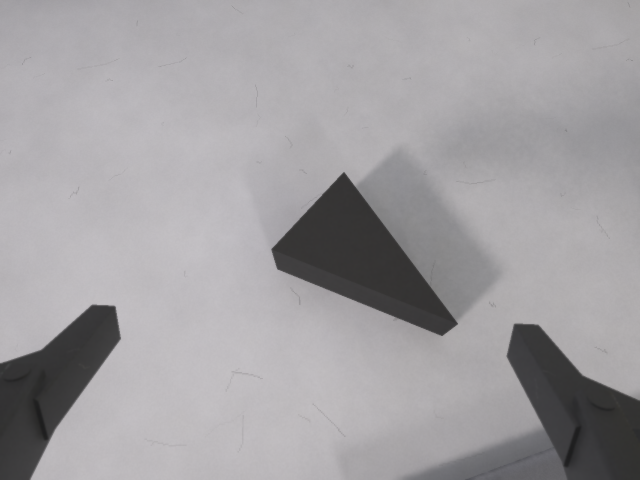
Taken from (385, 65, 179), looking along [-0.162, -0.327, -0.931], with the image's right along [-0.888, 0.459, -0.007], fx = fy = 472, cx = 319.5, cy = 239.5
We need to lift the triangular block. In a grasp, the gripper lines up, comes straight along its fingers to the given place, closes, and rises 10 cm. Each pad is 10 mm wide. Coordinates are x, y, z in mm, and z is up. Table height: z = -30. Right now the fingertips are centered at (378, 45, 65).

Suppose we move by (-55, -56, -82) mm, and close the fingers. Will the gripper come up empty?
Yes

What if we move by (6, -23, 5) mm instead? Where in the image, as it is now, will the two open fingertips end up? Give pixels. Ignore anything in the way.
(58, 247) and (443, 263)

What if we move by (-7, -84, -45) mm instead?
(112, 150) and (354, 159)
